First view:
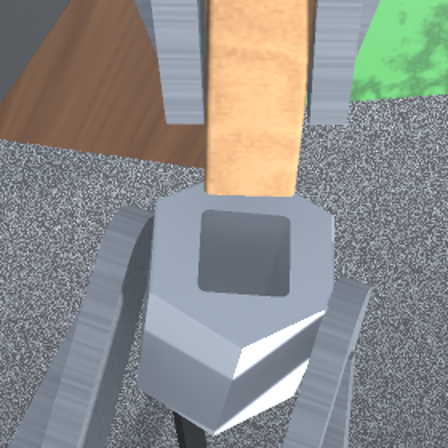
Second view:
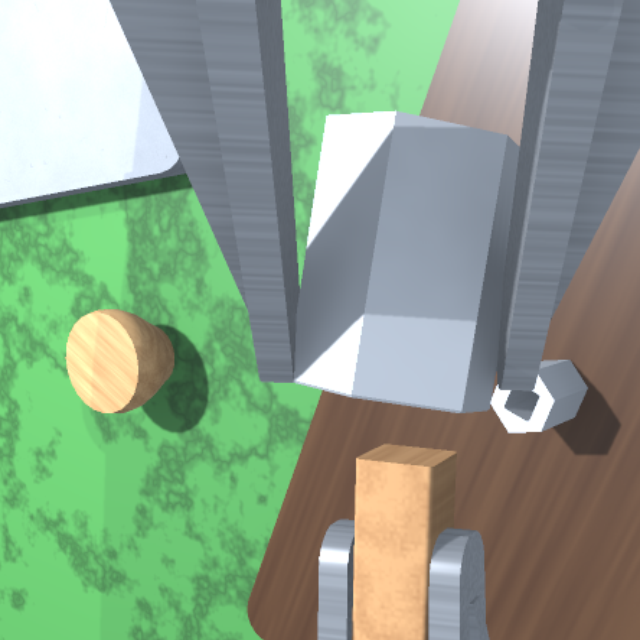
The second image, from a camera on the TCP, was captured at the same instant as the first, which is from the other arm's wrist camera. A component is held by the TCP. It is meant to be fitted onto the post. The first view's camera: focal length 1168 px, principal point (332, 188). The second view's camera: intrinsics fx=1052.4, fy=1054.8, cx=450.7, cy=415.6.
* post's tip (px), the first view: (249, 160)
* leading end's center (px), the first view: (245, 252)
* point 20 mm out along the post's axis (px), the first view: (242, 263)
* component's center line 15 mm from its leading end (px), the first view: (229, 308)
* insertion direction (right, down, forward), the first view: [0.10, -0.60, -0.79]
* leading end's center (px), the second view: (390, 396)
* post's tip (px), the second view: (407, 455)
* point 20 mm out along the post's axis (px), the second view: (413, 283)
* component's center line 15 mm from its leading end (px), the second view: (411, 260)
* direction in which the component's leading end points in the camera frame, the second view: [-0.16, 0.98, 0.07]
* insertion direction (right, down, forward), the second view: [-0.04, 0.98, 0.17]
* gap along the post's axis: 7.8 mm
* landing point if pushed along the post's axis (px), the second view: (388, 466)
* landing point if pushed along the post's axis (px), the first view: (248, 210)
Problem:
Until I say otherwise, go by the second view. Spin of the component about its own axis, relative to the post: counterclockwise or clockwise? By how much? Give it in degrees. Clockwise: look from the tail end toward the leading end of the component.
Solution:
counterclockwise, 1 deg
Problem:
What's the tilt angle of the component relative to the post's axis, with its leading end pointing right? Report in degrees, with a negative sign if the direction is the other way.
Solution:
-7
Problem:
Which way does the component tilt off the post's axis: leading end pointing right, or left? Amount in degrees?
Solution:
left, 7 deg
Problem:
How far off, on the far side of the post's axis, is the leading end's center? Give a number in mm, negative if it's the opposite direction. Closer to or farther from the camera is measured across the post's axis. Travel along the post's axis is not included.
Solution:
-6.3
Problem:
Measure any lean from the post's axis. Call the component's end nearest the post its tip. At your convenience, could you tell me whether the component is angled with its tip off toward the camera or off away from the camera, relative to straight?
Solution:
Toward
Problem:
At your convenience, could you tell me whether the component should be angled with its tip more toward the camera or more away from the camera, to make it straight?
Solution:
Away
